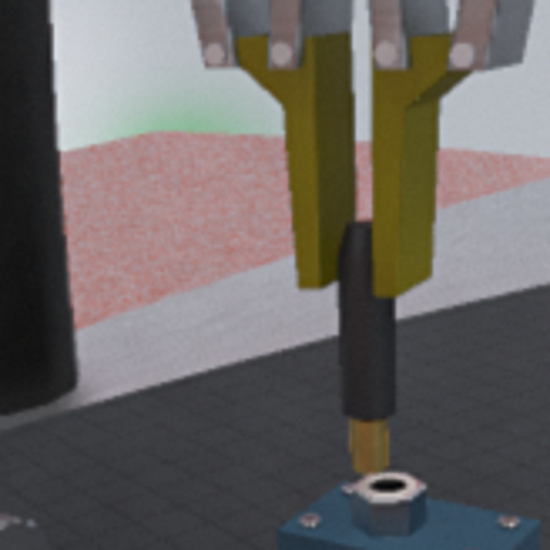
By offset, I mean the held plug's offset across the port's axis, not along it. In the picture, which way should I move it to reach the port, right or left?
right
